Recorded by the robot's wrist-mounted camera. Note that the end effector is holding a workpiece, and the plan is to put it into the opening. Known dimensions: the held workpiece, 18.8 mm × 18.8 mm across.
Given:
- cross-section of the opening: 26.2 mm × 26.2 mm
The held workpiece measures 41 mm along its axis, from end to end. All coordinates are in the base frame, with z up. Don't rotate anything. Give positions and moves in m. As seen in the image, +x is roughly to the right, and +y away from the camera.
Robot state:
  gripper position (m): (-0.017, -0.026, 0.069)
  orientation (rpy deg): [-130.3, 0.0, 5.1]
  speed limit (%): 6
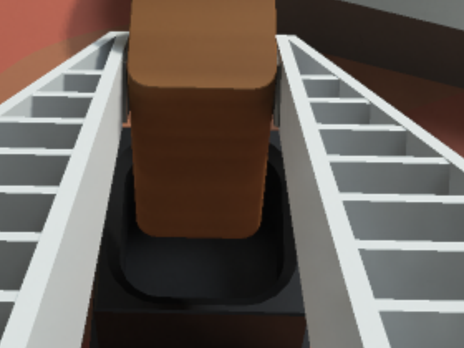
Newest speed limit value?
6%

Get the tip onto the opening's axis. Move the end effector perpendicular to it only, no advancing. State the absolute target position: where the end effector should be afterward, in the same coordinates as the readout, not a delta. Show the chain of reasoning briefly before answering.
Now at (-0.017, -0.026, 0.069)
Move by (0.001, 0.000, 0.000)
x: -0.017 + 0.001 = -0.016
y: -0.026 + 0.000 = -0.026
z: 0.069 + 0.000 = 0.069
=> (-0.016, -0.026, 0.069)
